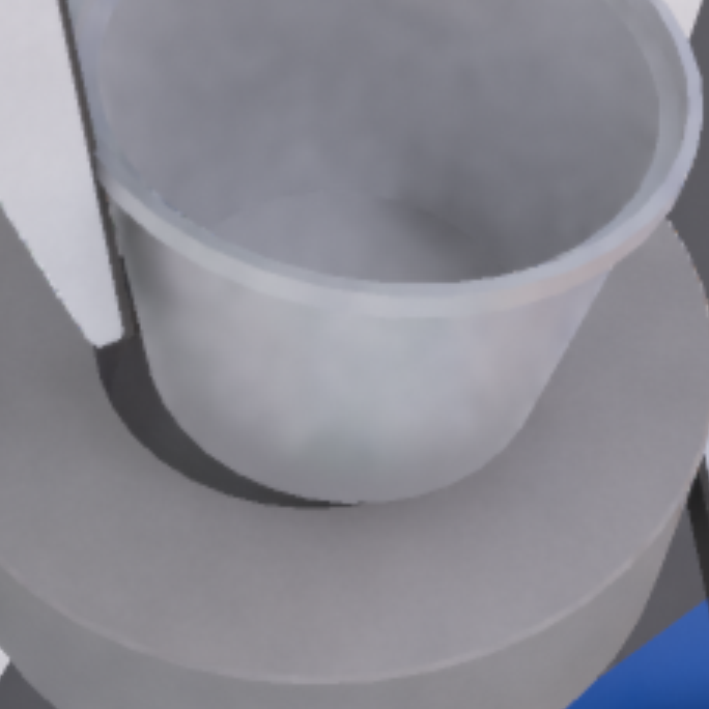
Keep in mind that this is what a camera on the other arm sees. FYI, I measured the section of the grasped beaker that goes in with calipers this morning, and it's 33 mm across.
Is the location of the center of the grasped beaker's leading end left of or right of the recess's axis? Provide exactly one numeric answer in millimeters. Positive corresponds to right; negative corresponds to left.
+2.9
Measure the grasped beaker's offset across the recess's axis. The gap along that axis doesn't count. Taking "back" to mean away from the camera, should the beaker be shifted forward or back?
back
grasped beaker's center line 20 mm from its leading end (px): (371, 163)
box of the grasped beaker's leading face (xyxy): [145, 191, 541, 502]
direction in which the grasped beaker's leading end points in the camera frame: [-0.12, 0.63, 0.76]
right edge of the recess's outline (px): (527, 331)
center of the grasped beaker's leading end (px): (346, 334)
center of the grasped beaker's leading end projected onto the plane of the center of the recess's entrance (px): (345, 371)
